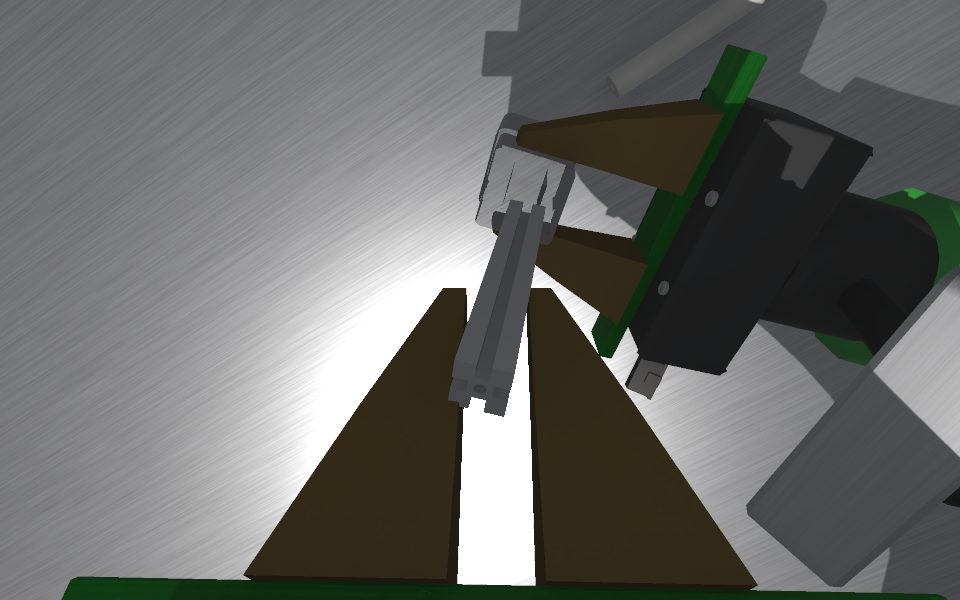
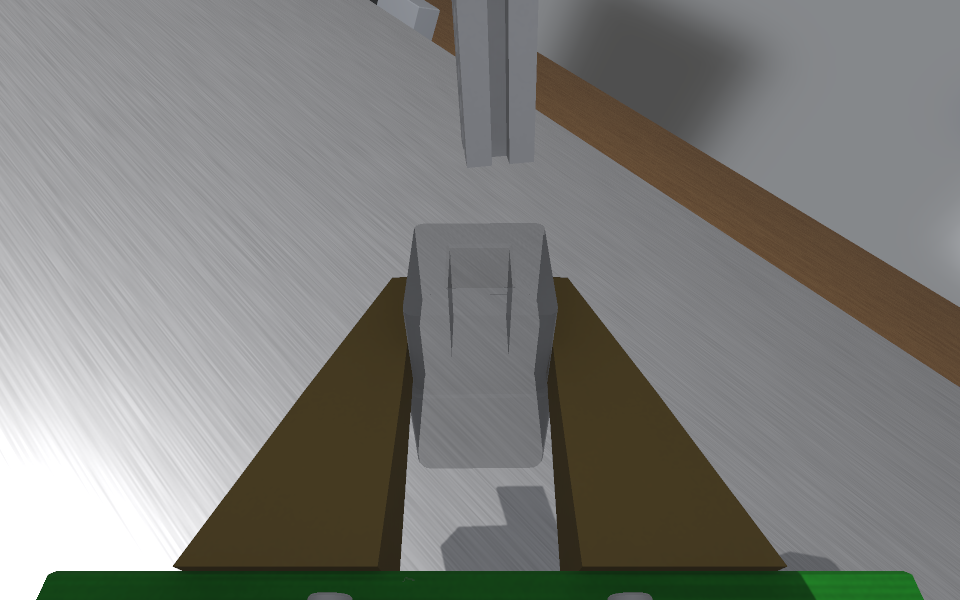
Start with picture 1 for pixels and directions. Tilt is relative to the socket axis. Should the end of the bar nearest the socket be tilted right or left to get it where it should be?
left
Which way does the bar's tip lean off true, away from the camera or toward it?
Toward
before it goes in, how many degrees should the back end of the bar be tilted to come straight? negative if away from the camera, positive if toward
+2°
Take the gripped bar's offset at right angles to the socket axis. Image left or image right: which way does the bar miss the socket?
Image right
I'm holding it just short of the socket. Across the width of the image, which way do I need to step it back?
To the left.
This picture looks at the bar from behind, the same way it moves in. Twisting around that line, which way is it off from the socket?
Counterclockwise.
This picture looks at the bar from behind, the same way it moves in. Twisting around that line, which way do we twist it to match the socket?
Clockwise.
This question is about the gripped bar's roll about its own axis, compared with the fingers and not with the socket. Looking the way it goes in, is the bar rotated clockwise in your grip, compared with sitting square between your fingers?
Yes
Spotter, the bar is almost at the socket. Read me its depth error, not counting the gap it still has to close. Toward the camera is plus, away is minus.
+2.4 mm
